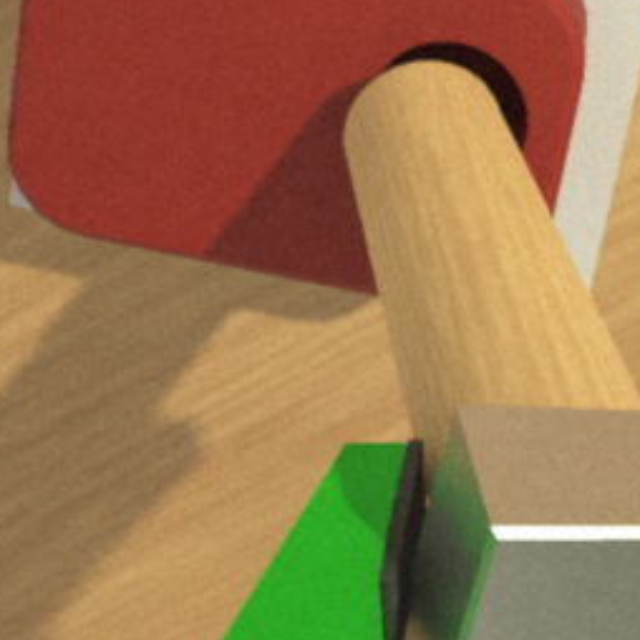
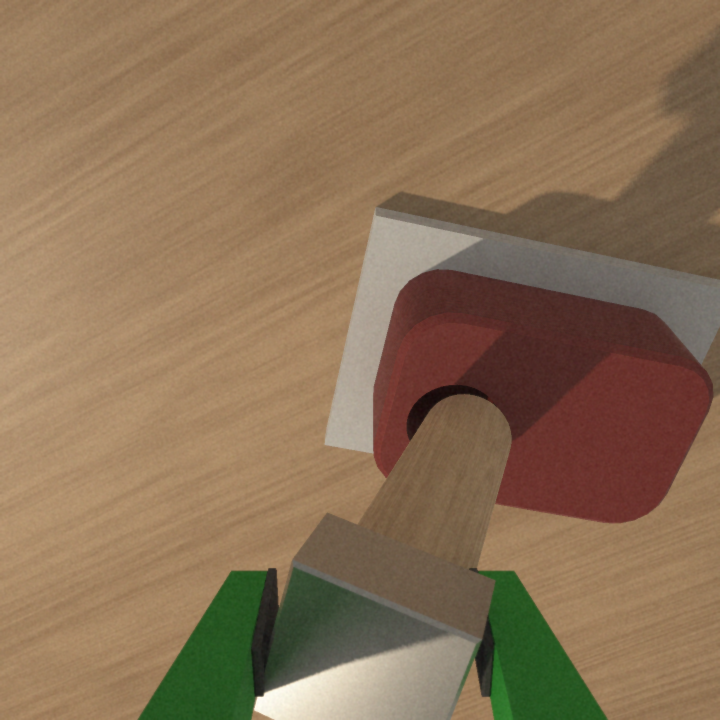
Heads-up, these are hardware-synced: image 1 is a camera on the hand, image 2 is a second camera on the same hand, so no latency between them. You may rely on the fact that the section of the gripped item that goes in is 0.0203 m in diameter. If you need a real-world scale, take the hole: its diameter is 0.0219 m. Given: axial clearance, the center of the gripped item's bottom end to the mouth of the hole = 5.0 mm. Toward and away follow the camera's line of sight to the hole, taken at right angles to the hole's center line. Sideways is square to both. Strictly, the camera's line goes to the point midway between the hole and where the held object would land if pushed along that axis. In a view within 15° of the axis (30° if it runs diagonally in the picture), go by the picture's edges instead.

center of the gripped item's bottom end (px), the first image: [423, 133]
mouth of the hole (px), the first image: [446, 121]
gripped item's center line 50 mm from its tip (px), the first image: [509, 374]
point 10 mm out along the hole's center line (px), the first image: [437, 143]
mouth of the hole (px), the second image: [453, 425]
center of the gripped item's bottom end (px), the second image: [466, 436]
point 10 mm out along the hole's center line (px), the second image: [457, 450]
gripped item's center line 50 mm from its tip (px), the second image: [417, 545]
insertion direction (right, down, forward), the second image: [0.00, -0.47, 0.88]
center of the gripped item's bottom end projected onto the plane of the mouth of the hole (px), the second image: [463, 425]
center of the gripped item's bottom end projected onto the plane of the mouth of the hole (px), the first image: [427, 122]
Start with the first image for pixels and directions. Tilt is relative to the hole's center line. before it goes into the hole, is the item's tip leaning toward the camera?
yes
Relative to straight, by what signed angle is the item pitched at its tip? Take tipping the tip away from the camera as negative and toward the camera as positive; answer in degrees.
+4.0°
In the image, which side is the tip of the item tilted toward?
Left
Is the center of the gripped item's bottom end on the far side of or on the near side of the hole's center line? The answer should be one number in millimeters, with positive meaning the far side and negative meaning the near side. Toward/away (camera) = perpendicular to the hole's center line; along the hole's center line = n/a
1.2
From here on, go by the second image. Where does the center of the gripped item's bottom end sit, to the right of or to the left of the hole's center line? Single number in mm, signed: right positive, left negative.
2.4
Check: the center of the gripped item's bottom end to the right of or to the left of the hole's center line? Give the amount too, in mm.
right, 2.4 mm
